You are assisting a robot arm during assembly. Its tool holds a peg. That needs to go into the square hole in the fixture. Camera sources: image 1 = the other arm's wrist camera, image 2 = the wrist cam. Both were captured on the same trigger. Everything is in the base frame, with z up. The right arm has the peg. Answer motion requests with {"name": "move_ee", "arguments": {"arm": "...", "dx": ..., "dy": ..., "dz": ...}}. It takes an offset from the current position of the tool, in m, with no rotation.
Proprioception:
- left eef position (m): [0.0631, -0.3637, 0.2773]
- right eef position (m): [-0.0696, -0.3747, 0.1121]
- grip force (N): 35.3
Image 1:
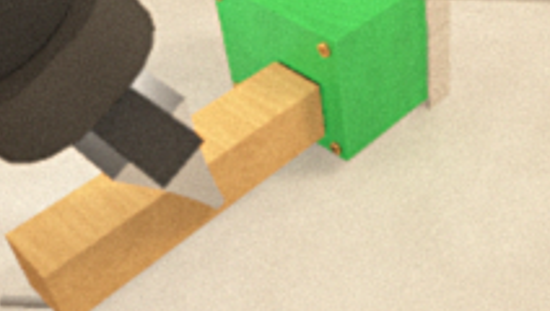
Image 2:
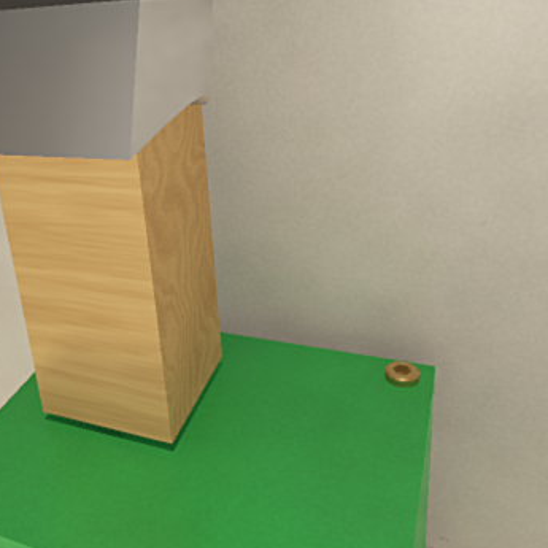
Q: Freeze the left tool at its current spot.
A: {"name": "move_ee", "arguments": {"arm": "left", "dx": 0.0000, "dy": 0.0000, "dz": 0.0000}}
